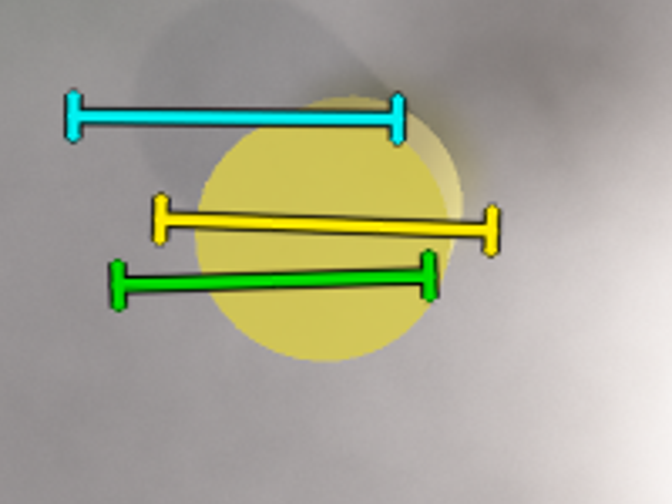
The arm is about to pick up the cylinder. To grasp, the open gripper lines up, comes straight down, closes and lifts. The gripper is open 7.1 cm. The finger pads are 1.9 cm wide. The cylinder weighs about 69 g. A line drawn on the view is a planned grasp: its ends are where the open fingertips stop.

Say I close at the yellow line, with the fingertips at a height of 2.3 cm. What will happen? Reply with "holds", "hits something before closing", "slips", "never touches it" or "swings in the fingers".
holds
